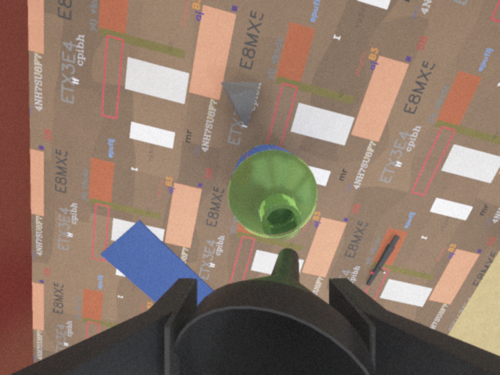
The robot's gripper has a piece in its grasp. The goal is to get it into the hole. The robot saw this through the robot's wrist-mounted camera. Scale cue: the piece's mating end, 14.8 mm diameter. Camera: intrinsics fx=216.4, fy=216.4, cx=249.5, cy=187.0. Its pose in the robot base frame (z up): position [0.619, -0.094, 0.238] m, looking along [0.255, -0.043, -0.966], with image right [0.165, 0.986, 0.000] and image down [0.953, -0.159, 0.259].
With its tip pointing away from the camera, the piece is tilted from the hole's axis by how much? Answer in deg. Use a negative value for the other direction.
6
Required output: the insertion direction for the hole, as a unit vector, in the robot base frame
[0.00, 0.00, -1.00]
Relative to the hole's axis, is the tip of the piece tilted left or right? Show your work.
Tip at (288, 257)
50 mm back along its center line: (276, 331)
If it were straight, that would be at (312, 338)
The difference has a component of 32.7 px left
At about 2.82 px/mm, that's 32.7 / 2.82 = 11.6 mm
Its back end leans asin(11.6 / 50) = 13° that way, so its tip points right
=> right
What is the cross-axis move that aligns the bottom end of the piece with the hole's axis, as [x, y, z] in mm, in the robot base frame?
[-19.3, -0.4, 0.0]
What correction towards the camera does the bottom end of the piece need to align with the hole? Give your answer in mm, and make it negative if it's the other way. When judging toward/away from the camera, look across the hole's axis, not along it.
19.2
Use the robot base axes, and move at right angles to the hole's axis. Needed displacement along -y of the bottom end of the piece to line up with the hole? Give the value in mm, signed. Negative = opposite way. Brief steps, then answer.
Move right ≈ 2.5 mm, along [-0.15, 0.99, 0.00]
Move farther from the camera ≈ -19.2 mm, along [0.99, 0.15, 0.00]
y: 2.5 × 0.99 + -19.2 × 0.15 = -0.4 mm
=> 0.4
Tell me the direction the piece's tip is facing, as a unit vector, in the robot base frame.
[0.07, 0.25, -0.97]
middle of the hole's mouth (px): (281, 222)
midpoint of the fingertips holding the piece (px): (263, 302)
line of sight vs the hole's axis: 26 deg
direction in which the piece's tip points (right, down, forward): [0.25, -0.23, 0.94]
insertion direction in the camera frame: [0.00, -0.26, 0.97]
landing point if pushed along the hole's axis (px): (286, 252)
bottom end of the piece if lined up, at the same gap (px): (283, 227)
